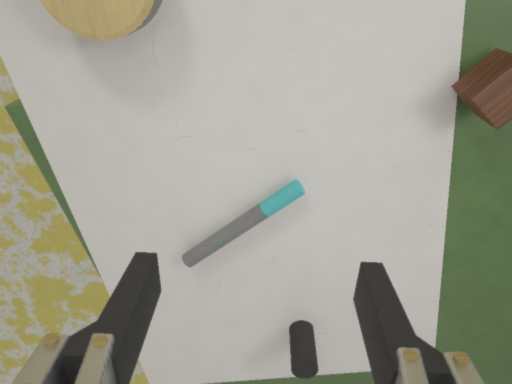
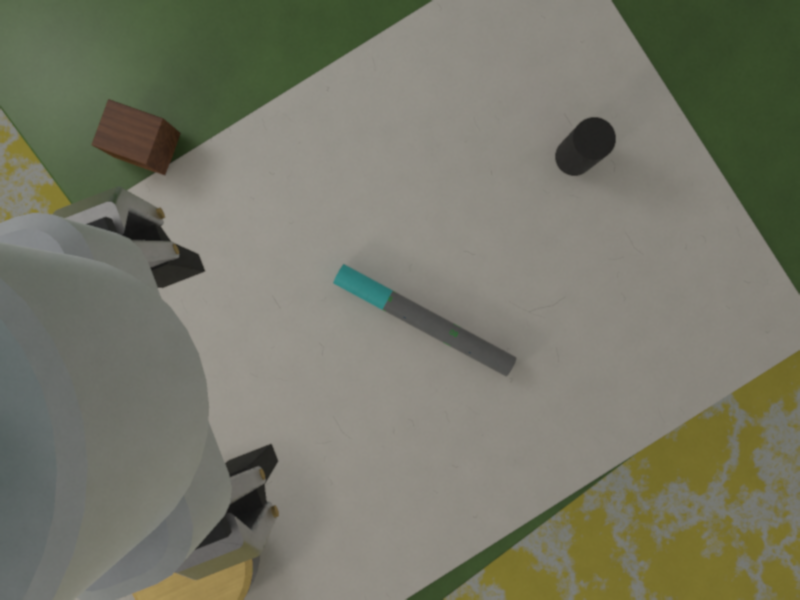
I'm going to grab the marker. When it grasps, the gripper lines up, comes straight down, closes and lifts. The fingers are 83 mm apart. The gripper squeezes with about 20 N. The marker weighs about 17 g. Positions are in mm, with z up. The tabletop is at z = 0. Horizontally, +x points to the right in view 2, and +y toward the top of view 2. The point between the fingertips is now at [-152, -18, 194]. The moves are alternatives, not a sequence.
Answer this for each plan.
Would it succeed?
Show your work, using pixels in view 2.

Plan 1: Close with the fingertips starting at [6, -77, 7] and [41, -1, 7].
Open fingertips: [505, 429] and [554, 324]
Their height above the table: 7 mm
Way in: clear.
Between the pads: nothing. They close 4 mm to the side of it.
Answer: No

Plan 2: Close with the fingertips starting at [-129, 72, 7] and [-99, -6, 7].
Open fingertips: [316, 222] and [358, 330]
Their height above the table: 7 mm
Way in: clear.
The fingers overlap it by 9 mm from their tips.
They meet a corner or a slope.
That's too steep for friction to hold.
Answer: No

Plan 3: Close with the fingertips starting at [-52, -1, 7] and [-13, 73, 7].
Open fingertips: [424, 323] and [477, 220]
Their height above the table: 7 mm
Way in: a finger hits the marker at [437, 330].
Answer: No

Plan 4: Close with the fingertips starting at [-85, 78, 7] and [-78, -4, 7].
Open fingertips: [377, 212] and [387, 327]
Their height above the table: 7 mm
Way in: clear.
The fingers overlap it by 10 mm from their tips.
Width at the pads: 36 mm
Once gripped, the pads press on it head-on.
Weight: about 17 g
Center of mass: [424, 319], 31 mm horizontally from the middle of where it's gripped
The pads can hold that.
Answer: Yes

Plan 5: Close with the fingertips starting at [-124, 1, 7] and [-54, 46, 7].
Open fingertips: [323, 321] and [421, 258]
Their height above the table: 7 mm
Way in: clear.
The fingers overlap it by 9 mm from their tips.
Width at the pads: 28 mm
Once gripped, the pads press on it head-on.
Weight: about 17 g
Center of mass: [424, 319], 43 mm horizontally from the middle of where it's gripped
The pads can hold that.
Answer: Yes
